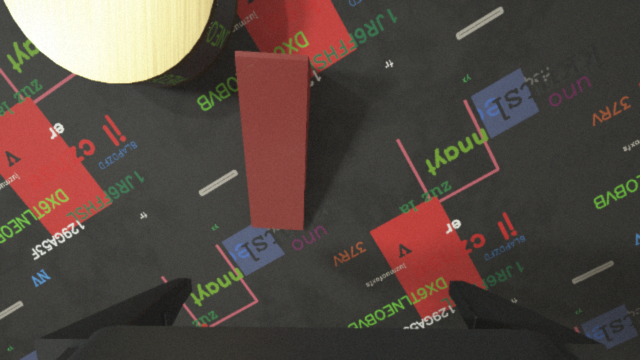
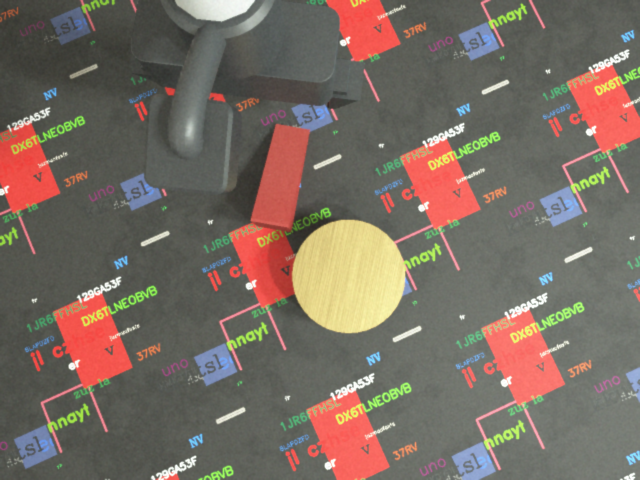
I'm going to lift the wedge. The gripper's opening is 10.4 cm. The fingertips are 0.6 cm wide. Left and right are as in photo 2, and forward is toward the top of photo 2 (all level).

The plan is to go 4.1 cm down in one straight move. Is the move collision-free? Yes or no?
Yes
